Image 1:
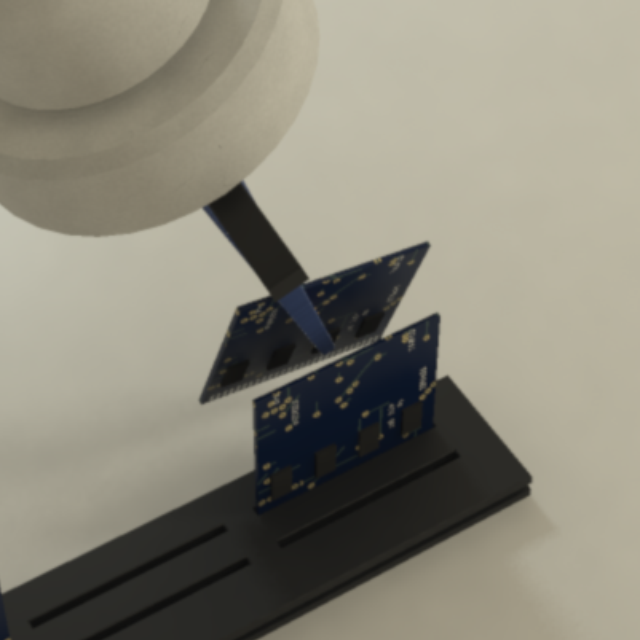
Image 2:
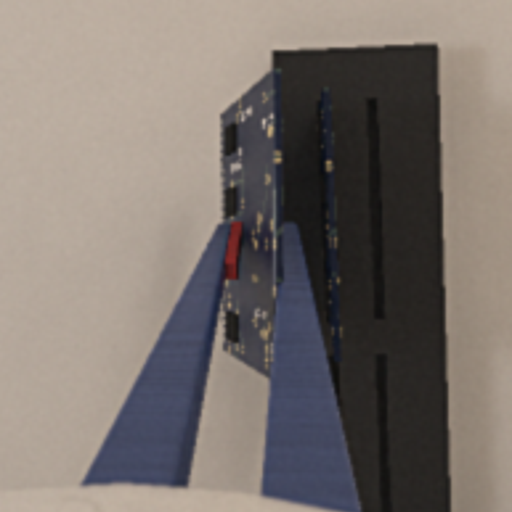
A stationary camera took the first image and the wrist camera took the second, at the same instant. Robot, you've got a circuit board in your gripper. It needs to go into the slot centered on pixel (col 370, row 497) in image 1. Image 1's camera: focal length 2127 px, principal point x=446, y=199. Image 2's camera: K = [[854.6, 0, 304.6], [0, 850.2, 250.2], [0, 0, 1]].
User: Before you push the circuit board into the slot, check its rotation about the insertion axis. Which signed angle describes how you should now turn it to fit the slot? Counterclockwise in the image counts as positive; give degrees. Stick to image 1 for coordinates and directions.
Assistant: +3°
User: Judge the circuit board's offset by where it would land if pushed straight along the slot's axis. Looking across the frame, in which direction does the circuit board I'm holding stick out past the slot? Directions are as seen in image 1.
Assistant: To the left.
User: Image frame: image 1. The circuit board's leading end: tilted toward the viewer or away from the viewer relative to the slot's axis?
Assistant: away
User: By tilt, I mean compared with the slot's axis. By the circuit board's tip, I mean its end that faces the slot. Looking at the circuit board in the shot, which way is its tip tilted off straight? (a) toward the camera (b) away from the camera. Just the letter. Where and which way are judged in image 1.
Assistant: b
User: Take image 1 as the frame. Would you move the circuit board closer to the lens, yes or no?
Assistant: Yes
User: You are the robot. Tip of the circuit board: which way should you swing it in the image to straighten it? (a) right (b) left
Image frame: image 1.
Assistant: a
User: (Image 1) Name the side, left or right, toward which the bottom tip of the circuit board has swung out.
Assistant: left
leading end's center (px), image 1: x=291, y=369
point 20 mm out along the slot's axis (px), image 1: x=371, y=454
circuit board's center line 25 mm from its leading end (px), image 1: x=311, y=327
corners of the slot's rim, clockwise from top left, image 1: x=277, y=540, x=454, y=450, x=459, y=456, x=281, y=547
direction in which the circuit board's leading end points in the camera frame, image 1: [-0.27, 0.51, 0.81]
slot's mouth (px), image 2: x=375, y=210
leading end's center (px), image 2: x=224, y=232
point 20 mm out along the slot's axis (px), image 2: x=381, y=215
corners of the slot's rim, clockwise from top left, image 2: x=366, y=99, x=376, y=99, x=384, y=319, x=374, y=319
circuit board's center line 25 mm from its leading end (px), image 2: x=245, y=229
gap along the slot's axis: 1.8 cm
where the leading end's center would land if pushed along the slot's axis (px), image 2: x=231, y=226
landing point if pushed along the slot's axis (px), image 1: x=291, y=408
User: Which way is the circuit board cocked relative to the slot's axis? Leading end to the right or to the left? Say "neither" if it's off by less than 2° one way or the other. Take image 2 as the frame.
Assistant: left
